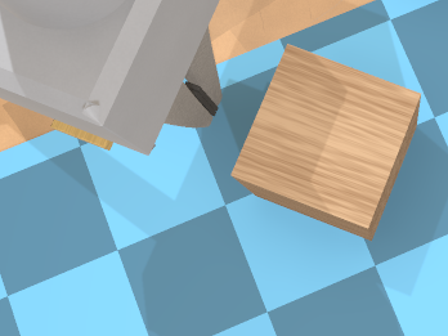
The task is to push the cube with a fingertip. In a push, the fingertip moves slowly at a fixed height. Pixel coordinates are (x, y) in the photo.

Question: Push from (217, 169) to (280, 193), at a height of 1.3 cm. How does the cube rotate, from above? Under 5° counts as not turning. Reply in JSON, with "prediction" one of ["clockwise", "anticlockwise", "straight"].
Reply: {"prediction": "anticlockwise"}
